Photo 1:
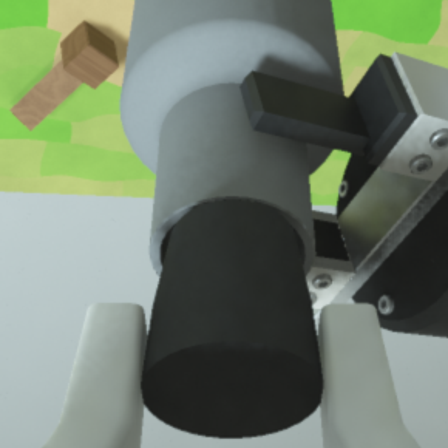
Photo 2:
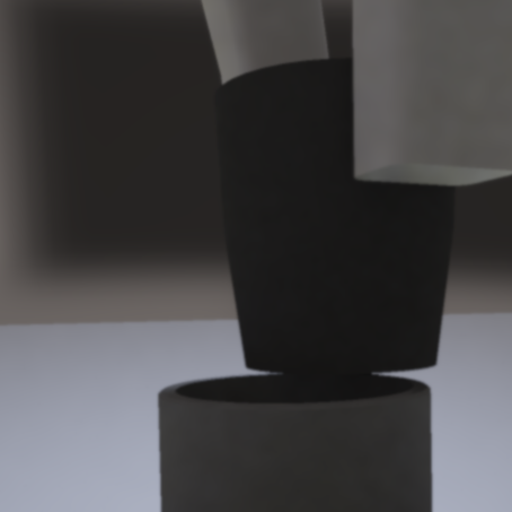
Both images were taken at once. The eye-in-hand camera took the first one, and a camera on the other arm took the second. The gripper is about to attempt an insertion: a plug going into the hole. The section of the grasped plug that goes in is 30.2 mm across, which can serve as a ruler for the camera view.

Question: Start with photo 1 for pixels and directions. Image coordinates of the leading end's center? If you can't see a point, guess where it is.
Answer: (233, 244)

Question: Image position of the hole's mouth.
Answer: (232, 257)

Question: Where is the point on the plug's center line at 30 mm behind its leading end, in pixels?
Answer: (232, 369)

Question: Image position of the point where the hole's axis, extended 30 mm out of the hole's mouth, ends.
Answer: (232, 378)

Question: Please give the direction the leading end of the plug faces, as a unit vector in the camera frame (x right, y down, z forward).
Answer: [-0.02, -0.77, 0.64]

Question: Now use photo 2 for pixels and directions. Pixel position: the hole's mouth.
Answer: (294, 385)

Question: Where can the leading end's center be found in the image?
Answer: (340, 364)

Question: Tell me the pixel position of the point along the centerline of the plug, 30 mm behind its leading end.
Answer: (336, 138)

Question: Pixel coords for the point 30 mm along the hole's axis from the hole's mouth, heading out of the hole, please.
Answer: (289, 153)

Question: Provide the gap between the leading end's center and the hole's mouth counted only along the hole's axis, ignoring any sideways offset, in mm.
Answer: 2 mm

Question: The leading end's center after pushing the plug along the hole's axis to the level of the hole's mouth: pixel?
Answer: (340, 382)

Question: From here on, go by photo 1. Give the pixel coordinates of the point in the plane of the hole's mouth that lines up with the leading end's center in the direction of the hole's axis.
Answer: (233, 235)

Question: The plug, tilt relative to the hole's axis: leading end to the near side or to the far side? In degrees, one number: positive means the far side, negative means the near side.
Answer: 0

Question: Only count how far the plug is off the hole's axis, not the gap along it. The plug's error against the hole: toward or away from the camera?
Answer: Toward

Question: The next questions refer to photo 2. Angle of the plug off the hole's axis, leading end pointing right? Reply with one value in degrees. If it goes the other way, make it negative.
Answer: 0
